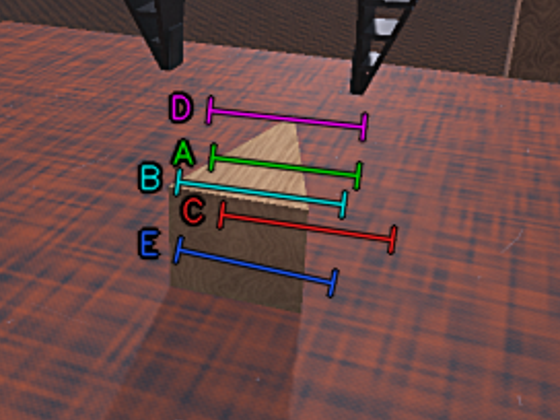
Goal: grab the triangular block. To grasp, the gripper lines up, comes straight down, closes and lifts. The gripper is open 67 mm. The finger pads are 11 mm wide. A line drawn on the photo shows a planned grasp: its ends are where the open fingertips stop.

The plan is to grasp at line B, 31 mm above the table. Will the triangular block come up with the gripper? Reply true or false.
true
